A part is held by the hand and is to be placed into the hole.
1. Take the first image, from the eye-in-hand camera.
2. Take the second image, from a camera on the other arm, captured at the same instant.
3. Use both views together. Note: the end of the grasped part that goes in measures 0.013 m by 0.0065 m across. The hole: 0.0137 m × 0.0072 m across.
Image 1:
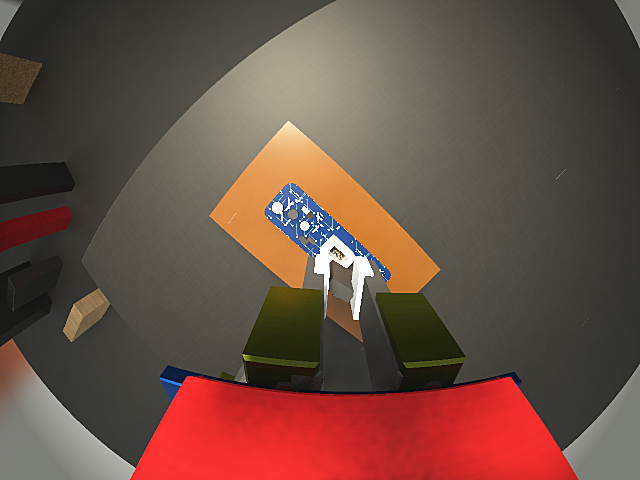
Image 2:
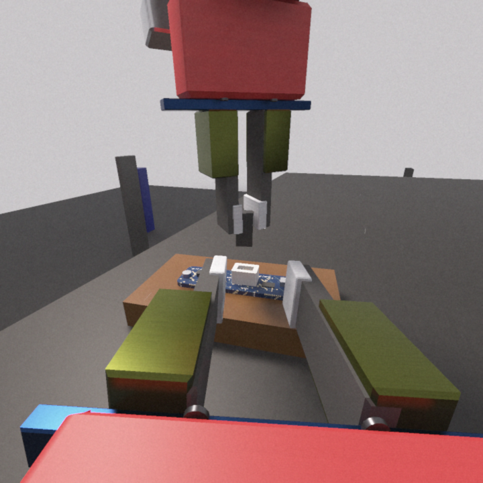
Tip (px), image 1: (338, 268)
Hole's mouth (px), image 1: (338, 256)
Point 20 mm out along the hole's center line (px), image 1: (340, 266)
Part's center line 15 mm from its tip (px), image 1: (339, 279)
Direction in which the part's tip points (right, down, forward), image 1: [0.02, -0.27, 0.96]
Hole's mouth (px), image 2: (245, 267)
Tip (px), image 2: (244, 245)
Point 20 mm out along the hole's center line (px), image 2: (245, 246)
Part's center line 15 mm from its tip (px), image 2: (244, 227)
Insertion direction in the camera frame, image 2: [0.01, 0.93, 0.37]
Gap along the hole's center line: 21.6 mm
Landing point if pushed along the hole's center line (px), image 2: (244, 268)
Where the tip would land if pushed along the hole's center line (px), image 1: (335, 257)
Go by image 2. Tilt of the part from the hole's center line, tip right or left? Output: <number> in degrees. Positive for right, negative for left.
0.3
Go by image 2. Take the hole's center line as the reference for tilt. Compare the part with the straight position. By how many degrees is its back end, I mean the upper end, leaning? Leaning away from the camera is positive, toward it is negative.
-2.5°
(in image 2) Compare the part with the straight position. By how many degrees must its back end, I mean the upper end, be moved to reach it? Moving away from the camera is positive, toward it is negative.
+2.5°
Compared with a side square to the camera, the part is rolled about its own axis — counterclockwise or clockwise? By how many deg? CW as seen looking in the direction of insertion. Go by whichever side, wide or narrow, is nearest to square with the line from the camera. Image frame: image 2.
Can't tell exactly from this view: somewhere between 23.0° clockwise and 6.0° counterclockwise. I'd look again from closer, or from another side.
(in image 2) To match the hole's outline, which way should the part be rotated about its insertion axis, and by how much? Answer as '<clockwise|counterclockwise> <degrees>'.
clockwise 7.9
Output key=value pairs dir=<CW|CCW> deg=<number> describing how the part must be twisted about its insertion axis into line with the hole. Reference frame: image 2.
dir=CW deg=7.9
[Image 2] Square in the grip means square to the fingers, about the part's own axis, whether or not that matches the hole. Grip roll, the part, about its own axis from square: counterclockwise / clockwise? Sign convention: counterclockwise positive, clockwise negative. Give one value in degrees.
-31.2
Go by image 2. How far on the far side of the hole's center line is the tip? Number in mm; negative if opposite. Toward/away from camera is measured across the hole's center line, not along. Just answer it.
-1.9
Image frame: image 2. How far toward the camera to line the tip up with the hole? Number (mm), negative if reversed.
-1.9
